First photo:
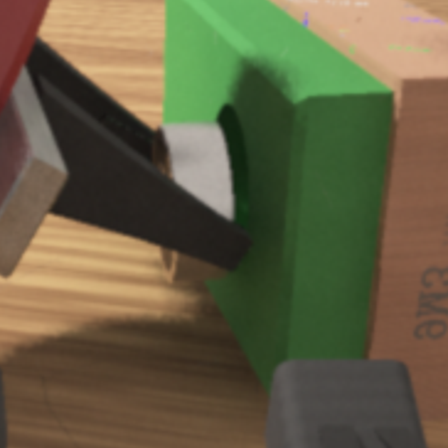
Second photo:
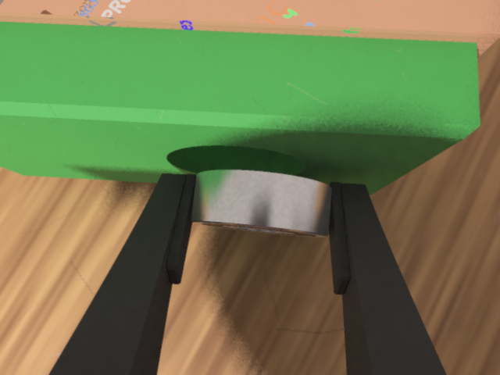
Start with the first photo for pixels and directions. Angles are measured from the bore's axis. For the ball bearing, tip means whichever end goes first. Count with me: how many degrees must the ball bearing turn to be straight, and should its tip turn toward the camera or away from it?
3 degrees, away from the camera.
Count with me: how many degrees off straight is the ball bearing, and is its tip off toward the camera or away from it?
3 degrees, toward the camera.
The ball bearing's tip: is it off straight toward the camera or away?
Toward, by 3°.
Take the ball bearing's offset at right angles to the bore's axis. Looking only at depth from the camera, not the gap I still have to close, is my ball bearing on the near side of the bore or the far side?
It's on the near side.
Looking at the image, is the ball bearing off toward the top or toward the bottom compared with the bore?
It's off toward the bottom of the image.
